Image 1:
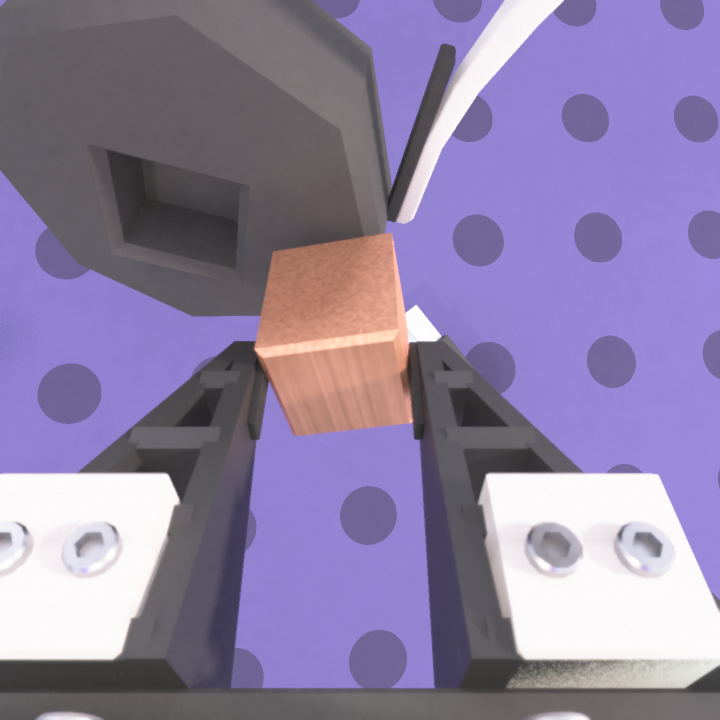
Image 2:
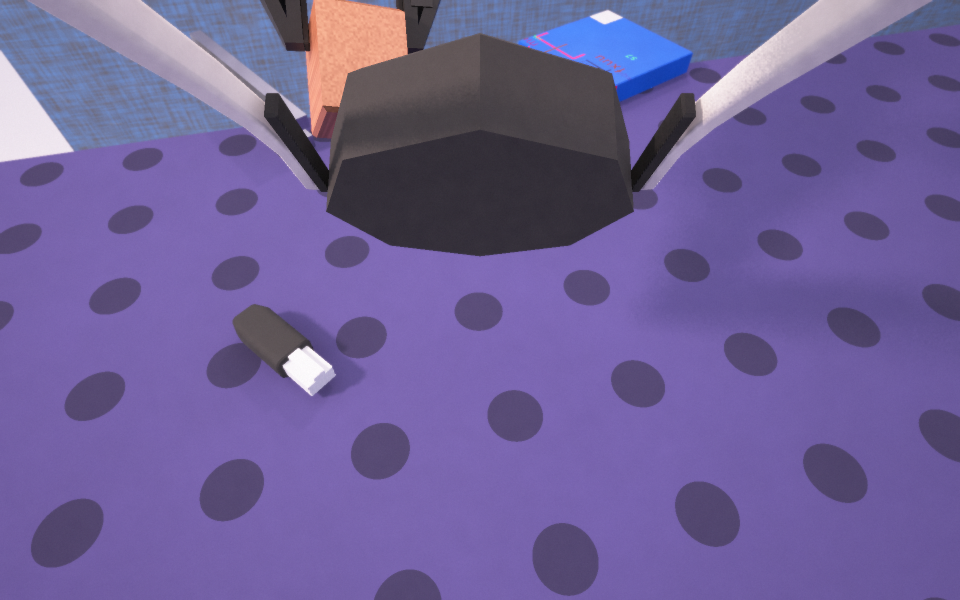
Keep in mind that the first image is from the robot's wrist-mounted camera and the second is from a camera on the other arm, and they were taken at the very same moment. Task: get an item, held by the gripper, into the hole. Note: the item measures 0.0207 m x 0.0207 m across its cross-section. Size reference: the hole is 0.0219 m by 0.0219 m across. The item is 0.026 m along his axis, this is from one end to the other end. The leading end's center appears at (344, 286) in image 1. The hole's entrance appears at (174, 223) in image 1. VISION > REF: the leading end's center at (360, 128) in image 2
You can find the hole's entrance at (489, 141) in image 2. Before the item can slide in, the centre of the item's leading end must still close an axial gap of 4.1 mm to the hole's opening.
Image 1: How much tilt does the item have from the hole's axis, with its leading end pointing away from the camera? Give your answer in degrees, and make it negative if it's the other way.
12.9

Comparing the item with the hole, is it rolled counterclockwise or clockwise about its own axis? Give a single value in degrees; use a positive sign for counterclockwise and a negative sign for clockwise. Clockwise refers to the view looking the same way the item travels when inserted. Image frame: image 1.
24.0

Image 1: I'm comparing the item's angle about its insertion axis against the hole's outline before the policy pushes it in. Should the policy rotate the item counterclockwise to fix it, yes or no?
No.

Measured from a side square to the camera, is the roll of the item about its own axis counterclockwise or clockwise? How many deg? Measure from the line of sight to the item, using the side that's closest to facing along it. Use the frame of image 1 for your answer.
counterclockwise, 13.2 deg

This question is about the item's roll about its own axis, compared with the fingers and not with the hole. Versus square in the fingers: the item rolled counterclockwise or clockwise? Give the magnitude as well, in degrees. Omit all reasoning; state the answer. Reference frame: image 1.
counterclockwise, 10.6 deg

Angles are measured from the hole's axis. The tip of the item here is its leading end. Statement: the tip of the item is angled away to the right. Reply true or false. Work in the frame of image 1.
false
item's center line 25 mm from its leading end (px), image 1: (340, 387)
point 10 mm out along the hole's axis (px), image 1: (156, 263)
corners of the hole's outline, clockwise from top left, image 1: (101, 157), (237, 192), (233, 276), (120, 249)
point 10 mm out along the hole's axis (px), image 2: (489, 104)
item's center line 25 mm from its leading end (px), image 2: (352, 27)
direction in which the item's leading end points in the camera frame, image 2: [0.07, 1.00, 0.01]
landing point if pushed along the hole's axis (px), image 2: (359, 143)
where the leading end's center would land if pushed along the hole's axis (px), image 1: (347, 269)

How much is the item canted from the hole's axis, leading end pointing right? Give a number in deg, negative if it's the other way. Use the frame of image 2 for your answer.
5.6

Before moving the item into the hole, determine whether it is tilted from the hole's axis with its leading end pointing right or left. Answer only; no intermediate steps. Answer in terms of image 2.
right
